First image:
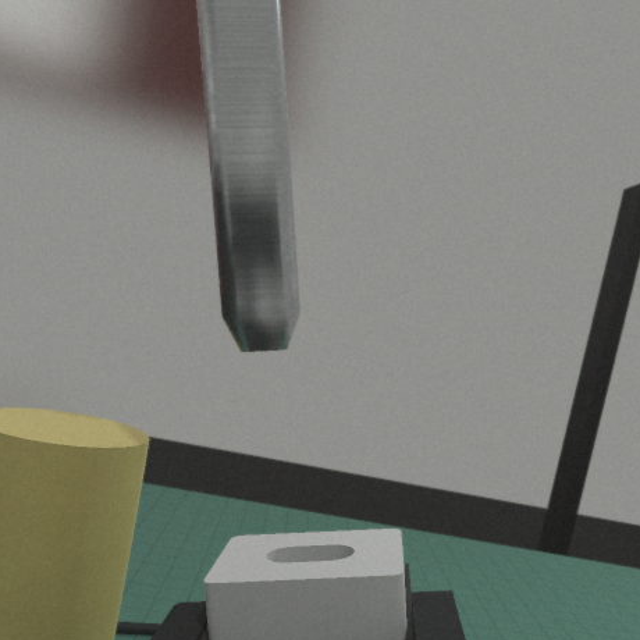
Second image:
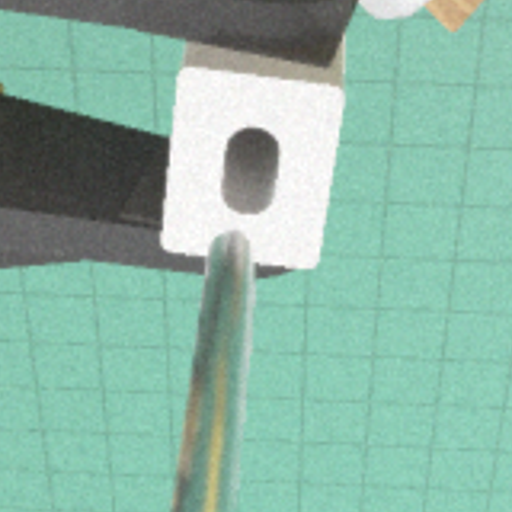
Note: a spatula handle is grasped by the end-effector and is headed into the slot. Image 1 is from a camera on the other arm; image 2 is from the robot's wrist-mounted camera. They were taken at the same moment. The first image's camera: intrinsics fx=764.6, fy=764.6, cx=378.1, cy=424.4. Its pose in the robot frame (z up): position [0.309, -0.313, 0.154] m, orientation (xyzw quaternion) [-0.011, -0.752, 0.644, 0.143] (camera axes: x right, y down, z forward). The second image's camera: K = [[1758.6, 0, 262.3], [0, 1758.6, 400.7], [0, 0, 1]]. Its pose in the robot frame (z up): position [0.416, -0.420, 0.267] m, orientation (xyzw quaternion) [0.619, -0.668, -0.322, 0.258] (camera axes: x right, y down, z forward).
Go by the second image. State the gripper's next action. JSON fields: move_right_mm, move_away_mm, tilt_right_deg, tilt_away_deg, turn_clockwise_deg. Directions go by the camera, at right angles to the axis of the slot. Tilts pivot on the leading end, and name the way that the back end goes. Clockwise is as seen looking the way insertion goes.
{"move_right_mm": 0.6, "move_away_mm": 3.7, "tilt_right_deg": 0, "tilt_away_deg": 0, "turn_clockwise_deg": 10}
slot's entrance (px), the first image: (310, 553)
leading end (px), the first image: (263, 350)
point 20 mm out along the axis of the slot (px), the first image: (299, 384)
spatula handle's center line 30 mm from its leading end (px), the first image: (243, 67)
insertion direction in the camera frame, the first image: [0.05, 0.99, 0.15]
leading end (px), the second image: (234, 253)
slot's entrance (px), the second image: (250, 171)
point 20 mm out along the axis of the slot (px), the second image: (239, 265)
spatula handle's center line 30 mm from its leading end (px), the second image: (212, 439)
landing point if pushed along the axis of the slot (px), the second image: (248, 139)
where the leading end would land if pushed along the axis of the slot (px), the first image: (278, 556)
